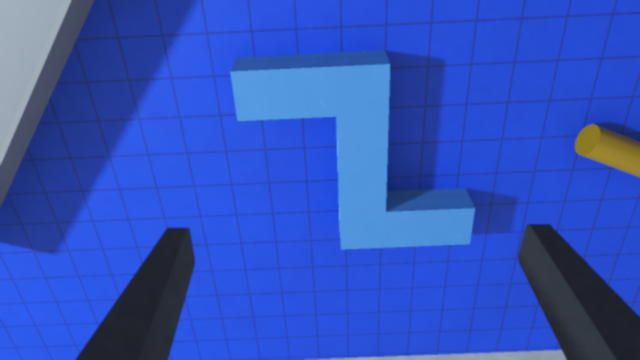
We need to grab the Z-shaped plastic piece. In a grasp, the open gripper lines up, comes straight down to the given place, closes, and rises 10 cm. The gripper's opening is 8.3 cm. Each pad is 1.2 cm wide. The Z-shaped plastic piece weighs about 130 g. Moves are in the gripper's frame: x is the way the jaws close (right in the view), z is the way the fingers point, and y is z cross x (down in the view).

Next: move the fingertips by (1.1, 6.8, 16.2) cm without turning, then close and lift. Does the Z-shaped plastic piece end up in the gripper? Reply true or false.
true
